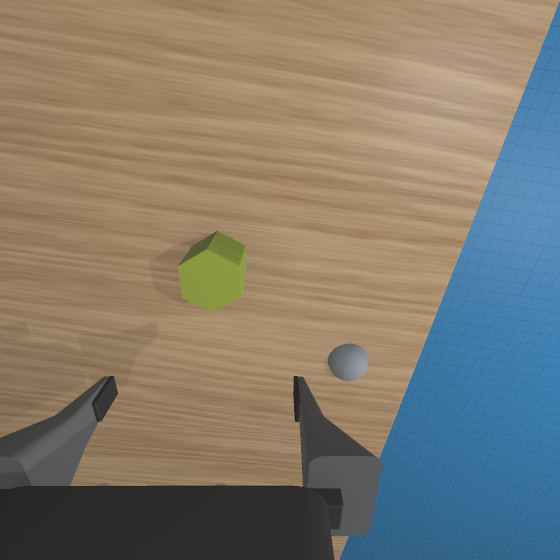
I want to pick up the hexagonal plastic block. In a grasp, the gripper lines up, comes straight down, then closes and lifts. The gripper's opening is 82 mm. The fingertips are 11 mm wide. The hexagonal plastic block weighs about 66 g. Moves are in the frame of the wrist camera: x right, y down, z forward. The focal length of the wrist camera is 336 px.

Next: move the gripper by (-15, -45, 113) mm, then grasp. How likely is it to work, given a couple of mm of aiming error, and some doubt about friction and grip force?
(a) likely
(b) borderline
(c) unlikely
a

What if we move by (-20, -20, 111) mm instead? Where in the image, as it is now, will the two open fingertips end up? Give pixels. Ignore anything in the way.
(159, 315) and (263, 315)

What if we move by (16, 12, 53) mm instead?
(184, 376) and (315, 377)
